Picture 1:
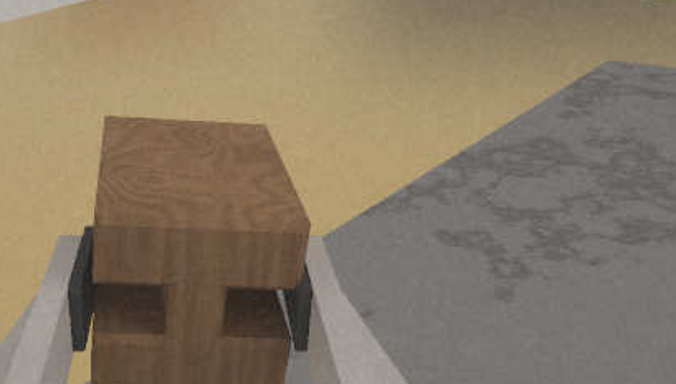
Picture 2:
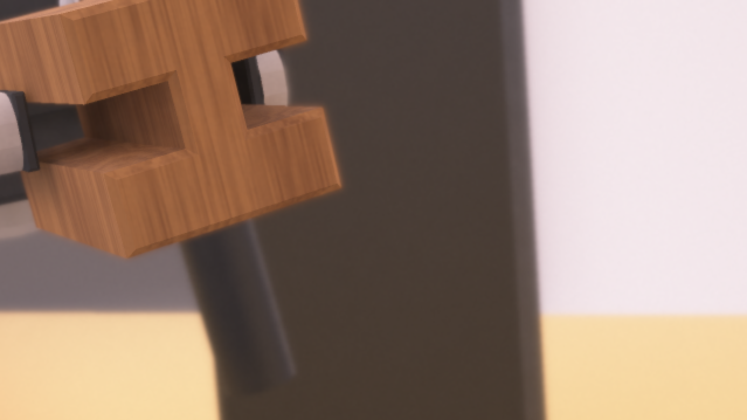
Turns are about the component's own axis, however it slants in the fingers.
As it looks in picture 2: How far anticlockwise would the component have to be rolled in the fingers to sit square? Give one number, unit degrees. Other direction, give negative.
-4
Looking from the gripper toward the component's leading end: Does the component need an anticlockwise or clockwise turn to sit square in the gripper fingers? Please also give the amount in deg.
anticlockwise, 4 deg
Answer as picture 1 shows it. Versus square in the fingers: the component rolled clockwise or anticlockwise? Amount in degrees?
clockwise, 4 deg
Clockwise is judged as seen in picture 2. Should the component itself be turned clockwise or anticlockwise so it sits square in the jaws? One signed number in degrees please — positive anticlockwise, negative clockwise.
-4
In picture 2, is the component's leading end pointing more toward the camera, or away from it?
toward
